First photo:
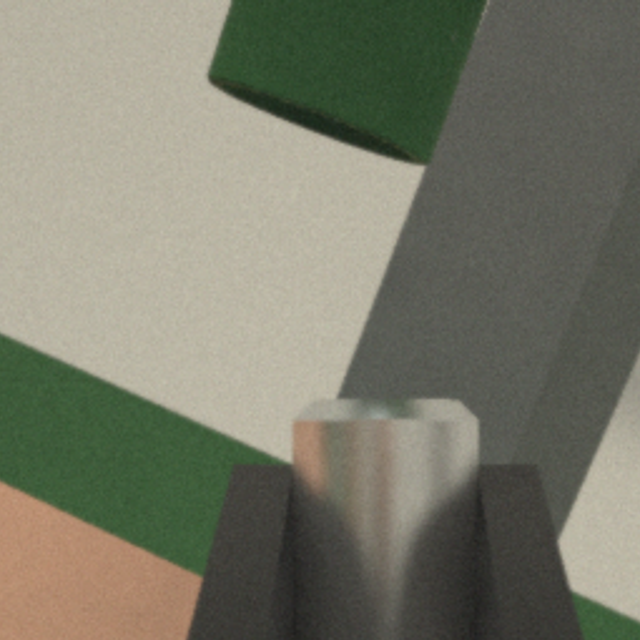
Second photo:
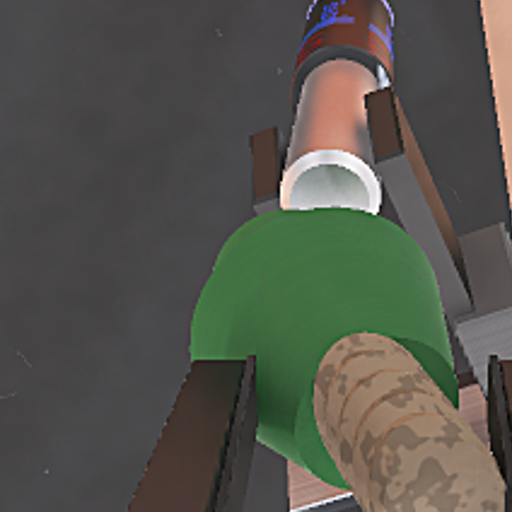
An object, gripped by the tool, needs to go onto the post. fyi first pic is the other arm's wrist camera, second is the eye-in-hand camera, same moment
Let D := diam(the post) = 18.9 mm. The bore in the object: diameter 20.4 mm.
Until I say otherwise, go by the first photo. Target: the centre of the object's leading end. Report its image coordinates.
[318, 124]
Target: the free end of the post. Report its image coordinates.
[385, 400]
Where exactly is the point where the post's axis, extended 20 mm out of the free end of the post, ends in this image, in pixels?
[385, 198]
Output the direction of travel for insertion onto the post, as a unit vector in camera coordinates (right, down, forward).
[0.00, 0.99, 0.11]
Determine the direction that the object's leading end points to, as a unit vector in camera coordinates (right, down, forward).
[-0.34, 0.92, 0.19]
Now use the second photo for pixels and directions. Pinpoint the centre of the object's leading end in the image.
[282, 275]
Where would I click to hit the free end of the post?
[329, 200]
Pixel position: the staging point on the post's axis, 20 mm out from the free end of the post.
[324, 247]
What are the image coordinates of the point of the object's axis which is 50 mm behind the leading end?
[388, 429]
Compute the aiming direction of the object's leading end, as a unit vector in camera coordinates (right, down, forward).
[-0.35, -0.37, 0.86]
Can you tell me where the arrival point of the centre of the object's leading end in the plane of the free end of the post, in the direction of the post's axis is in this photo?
[294, 208]
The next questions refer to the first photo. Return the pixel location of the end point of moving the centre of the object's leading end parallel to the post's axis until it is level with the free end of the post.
[319, 400]
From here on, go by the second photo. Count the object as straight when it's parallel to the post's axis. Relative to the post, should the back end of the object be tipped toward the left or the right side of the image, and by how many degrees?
Toward the left side, 20 degrees
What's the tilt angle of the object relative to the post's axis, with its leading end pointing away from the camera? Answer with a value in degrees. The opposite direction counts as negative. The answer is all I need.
+6
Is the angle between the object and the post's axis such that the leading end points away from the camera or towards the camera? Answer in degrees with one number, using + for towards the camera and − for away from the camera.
-6
